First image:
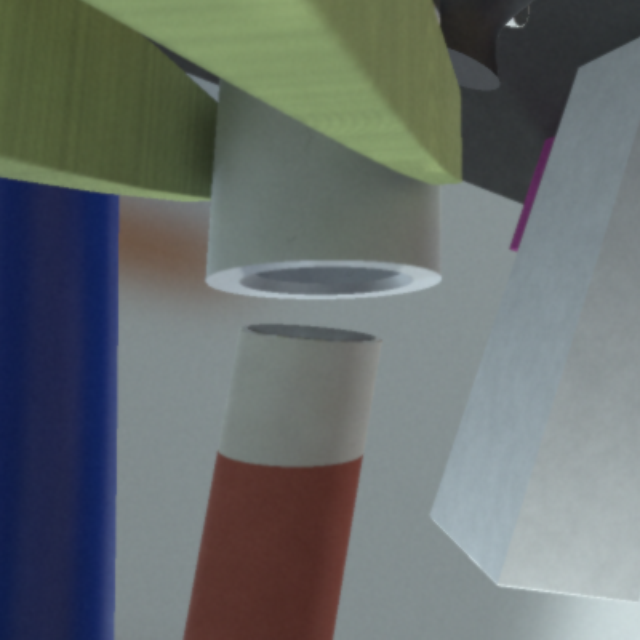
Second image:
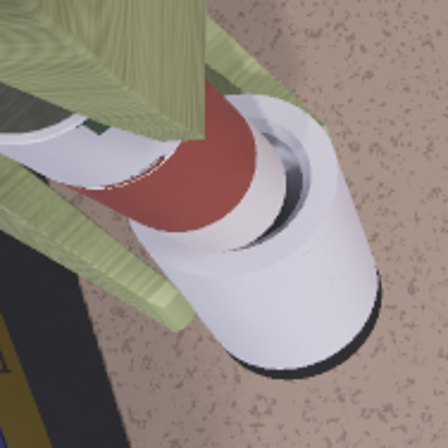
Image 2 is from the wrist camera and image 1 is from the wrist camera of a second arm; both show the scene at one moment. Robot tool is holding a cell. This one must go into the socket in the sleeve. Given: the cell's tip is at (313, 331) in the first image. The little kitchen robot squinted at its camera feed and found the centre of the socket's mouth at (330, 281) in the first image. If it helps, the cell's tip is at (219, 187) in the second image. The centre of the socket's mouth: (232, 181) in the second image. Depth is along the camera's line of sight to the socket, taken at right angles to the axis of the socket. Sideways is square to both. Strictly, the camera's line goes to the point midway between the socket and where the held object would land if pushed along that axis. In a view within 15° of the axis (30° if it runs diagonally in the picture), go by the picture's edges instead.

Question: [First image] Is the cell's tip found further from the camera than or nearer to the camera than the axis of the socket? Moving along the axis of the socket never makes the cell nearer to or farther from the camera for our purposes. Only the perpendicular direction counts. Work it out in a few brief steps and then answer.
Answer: The first image: tip at (313, 331), socket at (330, 281)
The second image: tip at (219, 187), socket at (232, 181)
Let g be the gap along the axis, d the offset away from the first image's camera, and s the offset to the right in the first image
s ≈ -2.2 mm
In the first image it looks 8.0 mm out along the axis: 0.98 g + 0.18 d = 8.0
In the second image it looks 0.1 mm out along the axis: 0.51 g - 0.86 d - 0.01 s = 0.1
Solving: g = 7.4 mm, d = 4.3 mm
Answer: Further

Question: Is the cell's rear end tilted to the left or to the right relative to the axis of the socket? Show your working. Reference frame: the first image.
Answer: Tip at (313, 331)
30 mm back along its center line: (280, 522)
If it were straight, that would be at (307, 529)
The difference has a component of 27.8 px to the left
At about 7.26 px/mm, that's 27.8 / 7.26 = 3.8 mm
Its rear end leans asin(3.8 / 30) = 7° that way, so its tip points to the right
Answer: Left

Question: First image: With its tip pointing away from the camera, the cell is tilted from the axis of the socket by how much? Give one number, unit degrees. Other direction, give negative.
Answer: -13

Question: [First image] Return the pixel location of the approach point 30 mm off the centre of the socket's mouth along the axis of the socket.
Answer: (324, 478)

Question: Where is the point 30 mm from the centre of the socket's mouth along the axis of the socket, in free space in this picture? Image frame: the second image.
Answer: (180, 87)

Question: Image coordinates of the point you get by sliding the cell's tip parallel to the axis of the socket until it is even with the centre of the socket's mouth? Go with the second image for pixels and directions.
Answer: (230, 207)

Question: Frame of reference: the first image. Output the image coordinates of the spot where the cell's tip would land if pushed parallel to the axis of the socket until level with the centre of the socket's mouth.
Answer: (315, 286)

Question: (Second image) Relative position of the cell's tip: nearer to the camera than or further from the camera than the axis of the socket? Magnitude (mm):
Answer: Nearer, 4.2 mm
